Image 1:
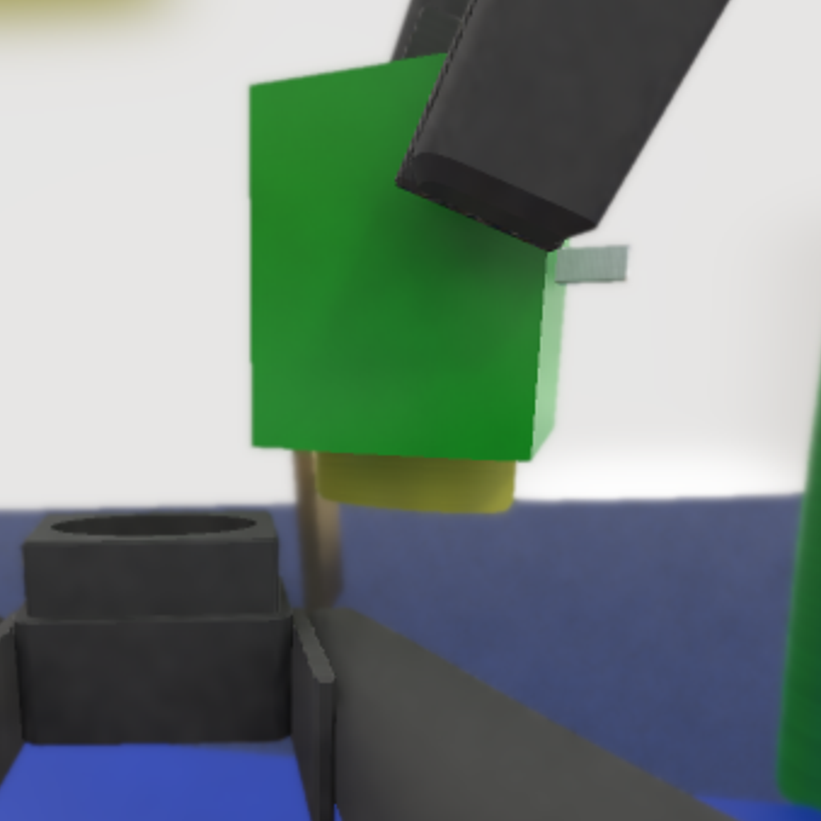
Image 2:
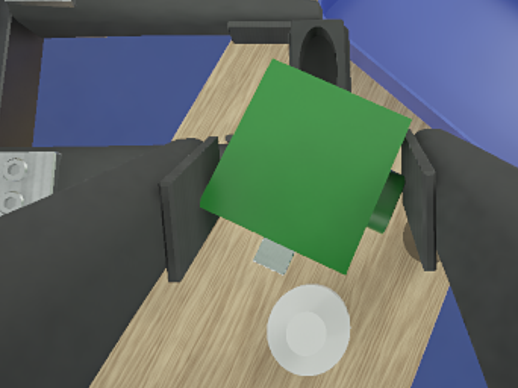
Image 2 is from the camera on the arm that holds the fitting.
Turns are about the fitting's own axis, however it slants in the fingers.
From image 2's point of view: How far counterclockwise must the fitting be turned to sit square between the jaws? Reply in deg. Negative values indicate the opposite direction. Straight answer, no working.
26.4
